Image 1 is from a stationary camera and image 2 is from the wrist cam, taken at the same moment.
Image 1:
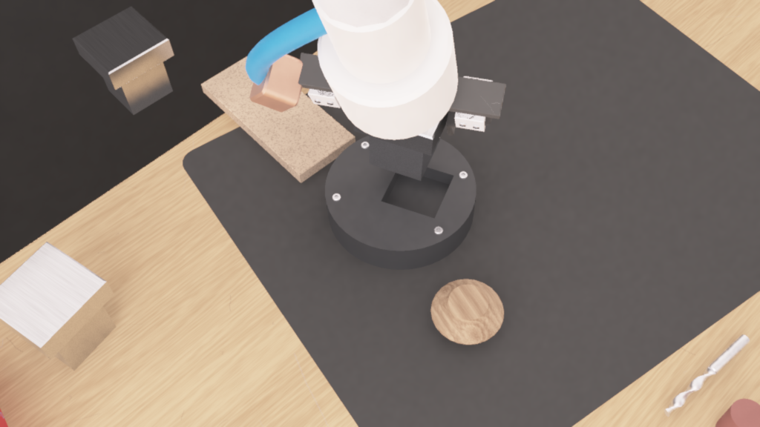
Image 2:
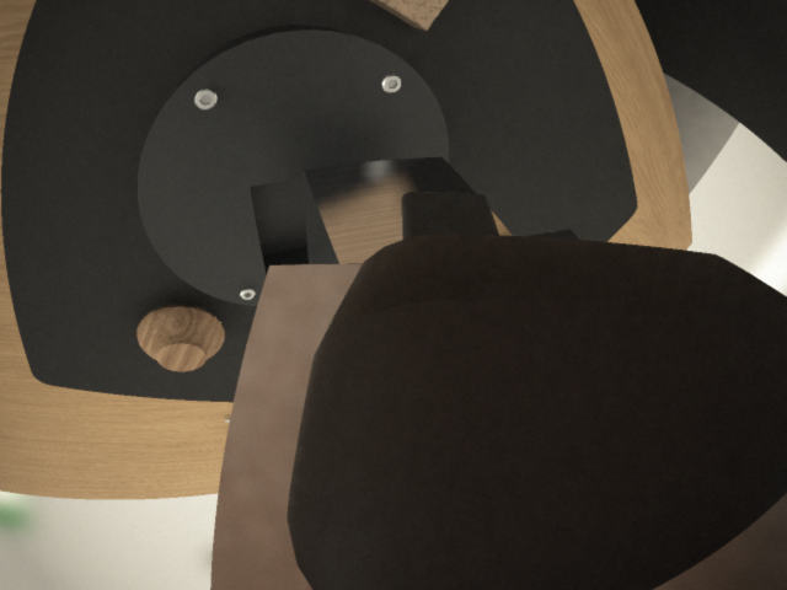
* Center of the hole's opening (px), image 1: (417, 188)
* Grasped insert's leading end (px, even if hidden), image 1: (404, 152)
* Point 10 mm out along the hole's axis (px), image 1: (417, 179)
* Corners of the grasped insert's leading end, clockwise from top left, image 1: (390, 126), (438, 141), (420, 180), (370, 164)
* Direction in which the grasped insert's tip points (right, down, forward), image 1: [-0.01, 0.56, 0.83]
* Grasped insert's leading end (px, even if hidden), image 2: (369, 215)
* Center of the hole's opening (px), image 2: (314, 225)
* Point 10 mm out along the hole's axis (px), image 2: (321, 244)
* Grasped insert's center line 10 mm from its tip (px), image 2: (382, 238)
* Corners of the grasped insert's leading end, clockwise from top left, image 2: (306, 170), (437, 157), (414, 248), (311, 269)
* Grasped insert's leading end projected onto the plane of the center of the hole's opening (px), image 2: (351, 184)
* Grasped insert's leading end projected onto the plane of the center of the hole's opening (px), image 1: (404, 168)
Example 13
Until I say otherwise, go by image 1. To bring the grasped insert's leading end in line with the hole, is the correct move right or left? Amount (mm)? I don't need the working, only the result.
9 mm right
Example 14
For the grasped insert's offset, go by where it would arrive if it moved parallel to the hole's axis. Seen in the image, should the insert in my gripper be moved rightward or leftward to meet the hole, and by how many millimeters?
Rightward, 9 mm
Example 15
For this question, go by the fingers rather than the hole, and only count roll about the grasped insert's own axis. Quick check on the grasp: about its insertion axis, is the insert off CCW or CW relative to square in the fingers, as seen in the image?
CW
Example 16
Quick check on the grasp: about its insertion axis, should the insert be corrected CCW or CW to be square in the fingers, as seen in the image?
CCW
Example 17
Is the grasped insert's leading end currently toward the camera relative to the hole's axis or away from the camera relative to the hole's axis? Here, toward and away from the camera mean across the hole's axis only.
Away
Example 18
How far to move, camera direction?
17 mm toward the camera.
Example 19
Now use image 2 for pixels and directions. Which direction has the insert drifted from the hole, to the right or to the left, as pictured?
It has drifted to the right.
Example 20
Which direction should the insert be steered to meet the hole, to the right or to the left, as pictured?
It should be steered to the left.
